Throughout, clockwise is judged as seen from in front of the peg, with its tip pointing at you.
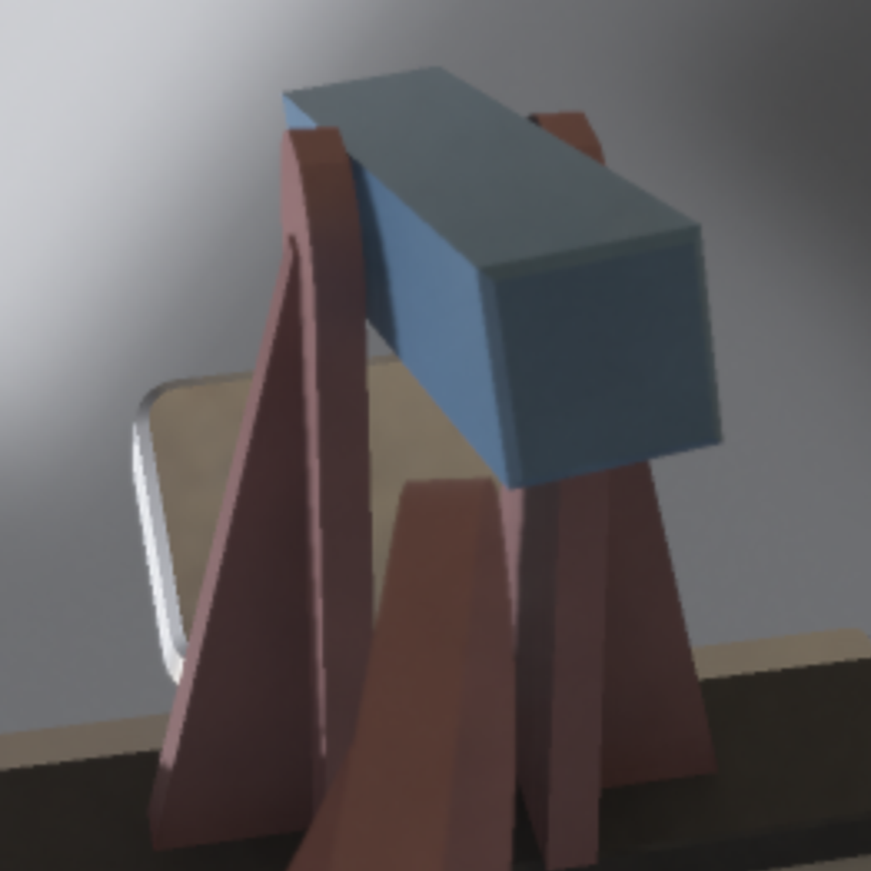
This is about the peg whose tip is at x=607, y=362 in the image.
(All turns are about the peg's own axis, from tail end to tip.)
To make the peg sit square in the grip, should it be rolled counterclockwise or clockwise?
clockwise
